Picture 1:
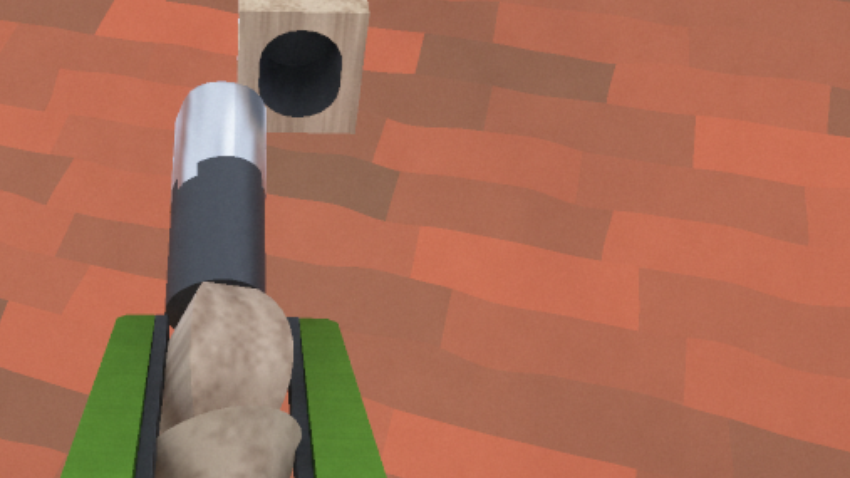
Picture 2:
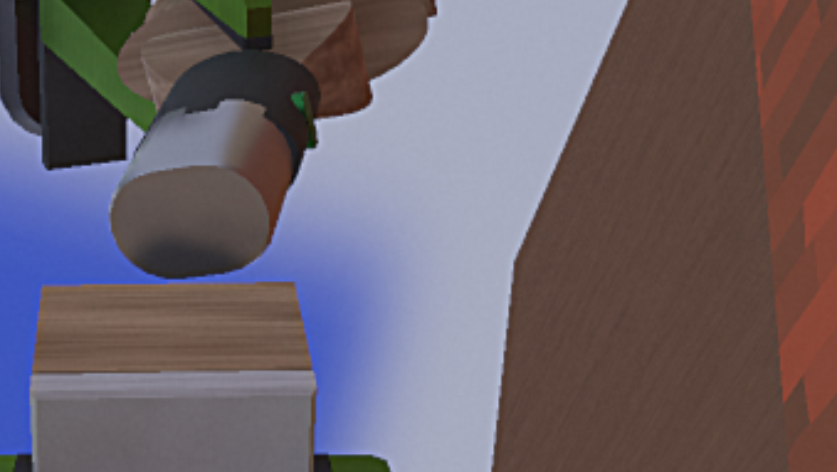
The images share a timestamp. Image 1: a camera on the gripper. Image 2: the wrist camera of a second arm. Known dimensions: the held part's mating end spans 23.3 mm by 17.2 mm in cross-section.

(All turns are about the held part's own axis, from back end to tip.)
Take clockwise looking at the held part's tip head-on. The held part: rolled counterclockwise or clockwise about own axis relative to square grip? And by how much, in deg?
counterclockwise, 15°
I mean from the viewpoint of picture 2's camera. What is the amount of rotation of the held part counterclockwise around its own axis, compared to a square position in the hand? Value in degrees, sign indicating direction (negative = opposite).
15
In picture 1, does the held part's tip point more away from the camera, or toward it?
away
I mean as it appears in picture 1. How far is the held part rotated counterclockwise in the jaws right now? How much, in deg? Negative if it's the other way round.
-15
